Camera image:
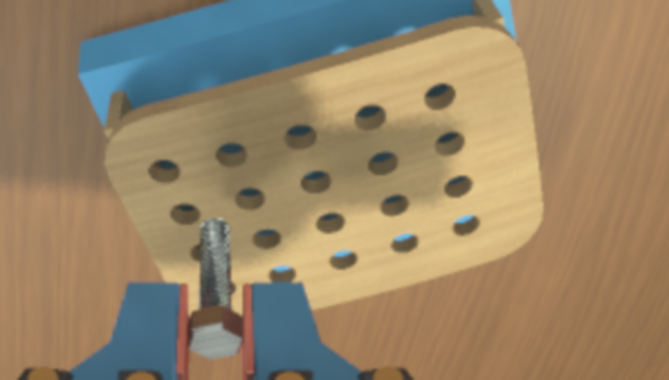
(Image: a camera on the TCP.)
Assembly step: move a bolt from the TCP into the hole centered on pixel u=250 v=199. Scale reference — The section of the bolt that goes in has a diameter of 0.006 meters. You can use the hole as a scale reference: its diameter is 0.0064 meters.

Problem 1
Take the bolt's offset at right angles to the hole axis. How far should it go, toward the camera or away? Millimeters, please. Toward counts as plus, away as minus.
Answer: +1 mm
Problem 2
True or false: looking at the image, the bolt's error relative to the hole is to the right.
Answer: False
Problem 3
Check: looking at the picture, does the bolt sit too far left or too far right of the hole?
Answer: Too far left
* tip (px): [215, 227]
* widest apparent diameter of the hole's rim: 31 px
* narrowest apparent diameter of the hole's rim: 22 px
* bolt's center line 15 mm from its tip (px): [215, 283]
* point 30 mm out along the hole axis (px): [255, 311]
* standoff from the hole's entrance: 7 mm
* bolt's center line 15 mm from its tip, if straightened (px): [215, 283]
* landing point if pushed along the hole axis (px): [215, 203]
